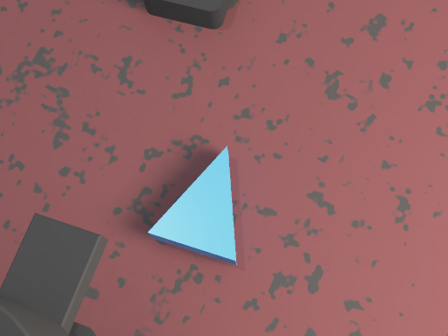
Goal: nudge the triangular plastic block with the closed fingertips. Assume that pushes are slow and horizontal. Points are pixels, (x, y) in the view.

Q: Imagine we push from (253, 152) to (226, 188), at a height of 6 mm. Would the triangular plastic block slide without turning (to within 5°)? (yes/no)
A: no
